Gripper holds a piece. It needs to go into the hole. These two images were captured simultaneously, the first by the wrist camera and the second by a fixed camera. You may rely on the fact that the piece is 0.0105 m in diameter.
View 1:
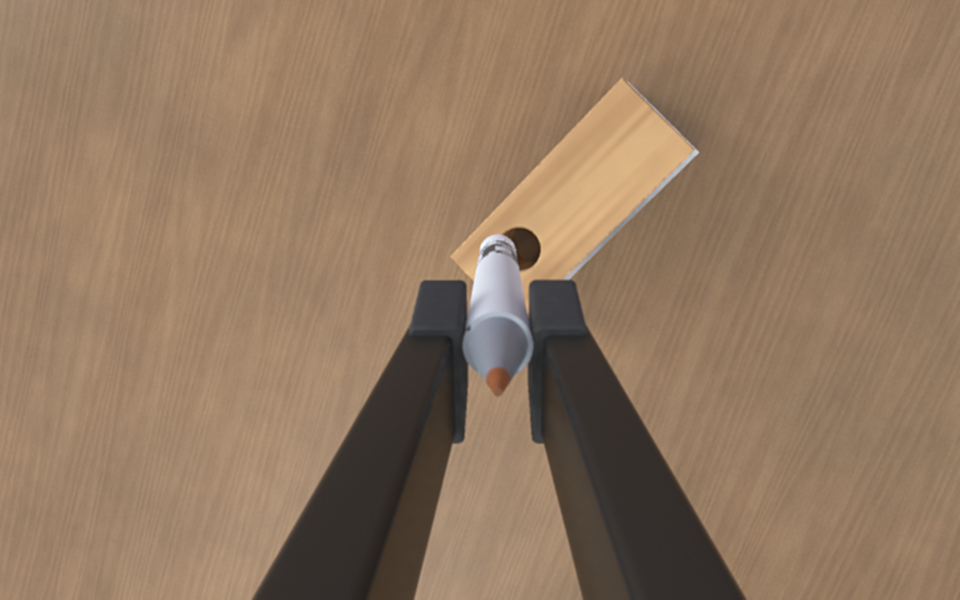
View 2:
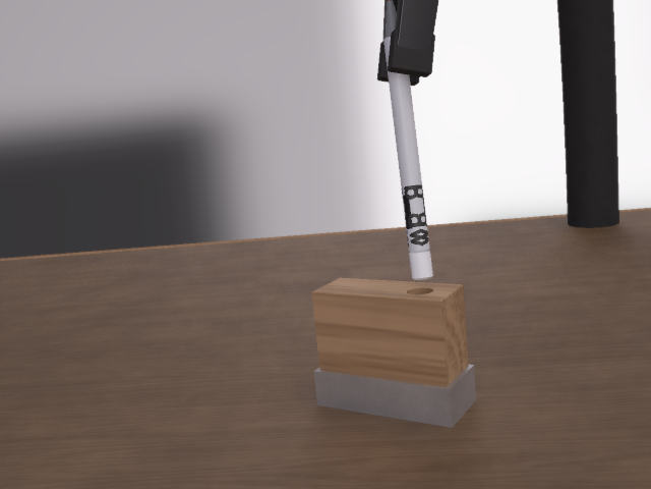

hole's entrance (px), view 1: (519,249)
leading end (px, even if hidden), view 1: (497,251)
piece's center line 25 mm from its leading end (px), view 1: (497,263)
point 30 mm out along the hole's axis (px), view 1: (501,260)
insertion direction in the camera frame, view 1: [0.20, -0.16, 0.97]
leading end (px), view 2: (422,279)
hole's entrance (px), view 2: (419,290)
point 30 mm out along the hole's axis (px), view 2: (415,232)
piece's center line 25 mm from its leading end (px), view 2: (416,229)
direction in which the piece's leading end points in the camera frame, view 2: [0.12, 0.99, 0.01]
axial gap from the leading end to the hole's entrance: 7.2 mm
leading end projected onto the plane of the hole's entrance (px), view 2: (423,293)
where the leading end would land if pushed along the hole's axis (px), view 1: (502,249)

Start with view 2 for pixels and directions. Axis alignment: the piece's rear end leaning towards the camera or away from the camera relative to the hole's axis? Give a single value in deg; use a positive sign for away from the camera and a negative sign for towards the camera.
11

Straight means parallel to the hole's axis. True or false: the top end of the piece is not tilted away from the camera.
False

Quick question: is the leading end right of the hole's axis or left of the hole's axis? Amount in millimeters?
1.9 mm right

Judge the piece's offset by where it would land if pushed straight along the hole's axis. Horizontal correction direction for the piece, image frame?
left

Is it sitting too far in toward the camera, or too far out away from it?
Too far in toward the camera
